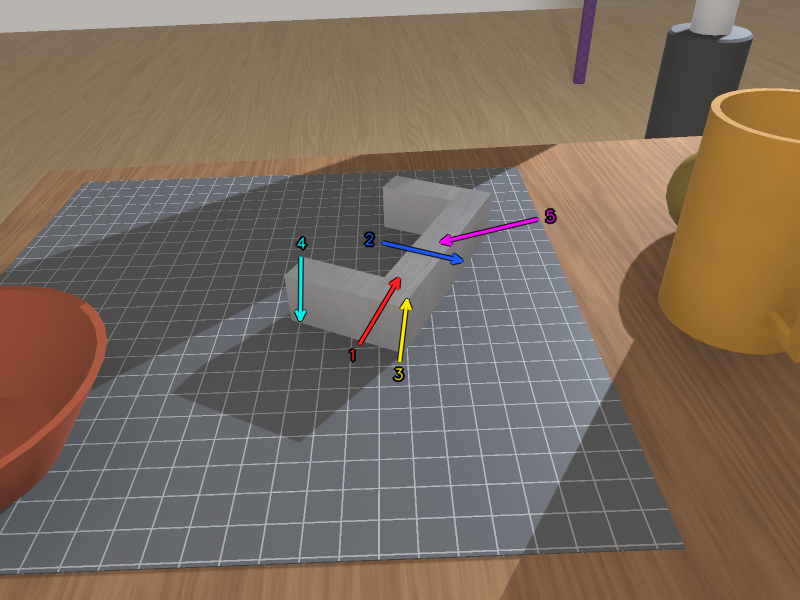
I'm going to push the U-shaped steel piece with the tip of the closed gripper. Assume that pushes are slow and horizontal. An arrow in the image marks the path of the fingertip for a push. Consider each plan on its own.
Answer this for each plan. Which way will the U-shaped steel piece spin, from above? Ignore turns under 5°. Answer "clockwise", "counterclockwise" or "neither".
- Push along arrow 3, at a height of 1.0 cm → neither
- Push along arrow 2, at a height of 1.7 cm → neither
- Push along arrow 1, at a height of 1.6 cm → neither
